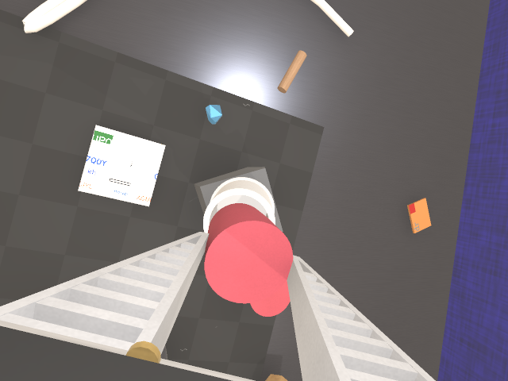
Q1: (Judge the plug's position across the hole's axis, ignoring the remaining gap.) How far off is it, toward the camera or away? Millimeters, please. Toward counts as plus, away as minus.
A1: +2 mm
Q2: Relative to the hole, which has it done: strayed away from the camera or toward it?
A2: toward
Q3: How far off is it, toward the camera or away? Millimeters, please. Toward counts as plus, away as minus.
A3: +2 mm
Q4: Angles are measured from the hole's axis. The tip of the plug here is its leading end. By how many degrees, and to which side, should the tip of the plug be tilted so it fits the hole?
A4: 12° to the right
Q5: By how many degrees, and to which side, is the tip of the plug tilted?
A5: 12° to the left
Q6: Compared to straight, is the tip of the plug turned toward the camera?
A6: Yes
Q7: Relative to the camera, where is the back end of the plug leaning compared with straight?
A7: Away from the camera
